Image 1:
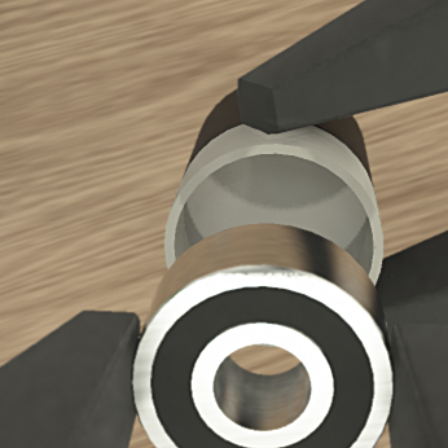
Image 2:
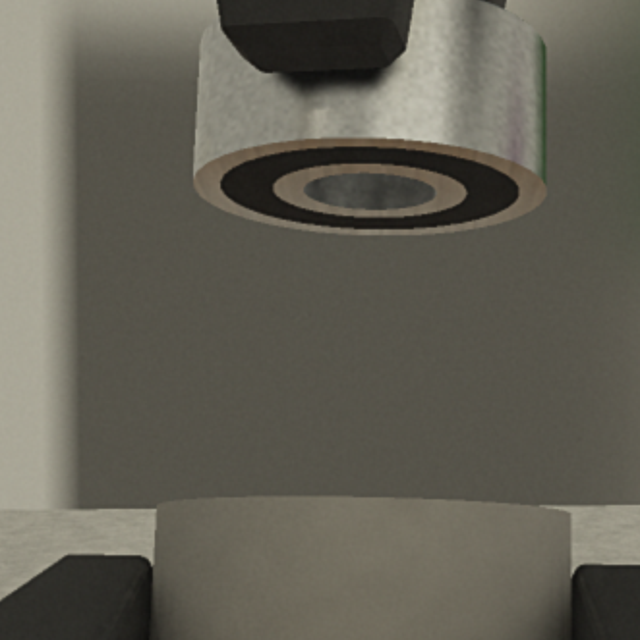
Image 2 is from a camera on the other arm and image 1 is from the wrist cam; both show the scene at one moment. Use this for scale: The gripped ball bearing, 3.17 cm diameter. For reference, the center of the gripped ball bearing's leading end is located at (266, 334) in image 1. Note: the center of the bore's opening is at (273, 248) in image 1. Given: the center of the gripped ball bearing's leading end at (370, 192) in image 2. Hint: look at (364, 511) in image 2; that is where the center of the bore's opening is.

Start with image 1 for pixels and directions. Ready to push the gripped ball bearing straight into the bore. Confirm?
Yes. It's lined up and straight, so guide it straight in.

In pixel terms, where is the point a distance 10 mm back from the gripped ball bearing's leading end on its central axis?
(263, 373)

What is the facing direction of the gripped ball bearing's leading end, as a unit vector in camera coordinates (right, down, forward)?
[0.03, -0.29, 0.96]

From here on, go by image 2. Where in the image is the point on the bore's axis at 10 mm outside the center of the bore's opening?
(366, 395)

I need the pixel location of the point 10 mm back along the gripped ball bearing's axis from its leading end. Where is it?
(372, 87)

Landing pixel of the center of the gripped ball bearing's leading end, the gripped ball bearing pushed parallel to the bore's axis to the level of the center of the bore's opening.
(362, 511)

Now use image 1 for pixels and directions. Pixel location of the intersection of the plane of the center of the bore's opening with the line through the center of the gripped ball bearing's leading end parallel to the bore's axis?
(273, 249)
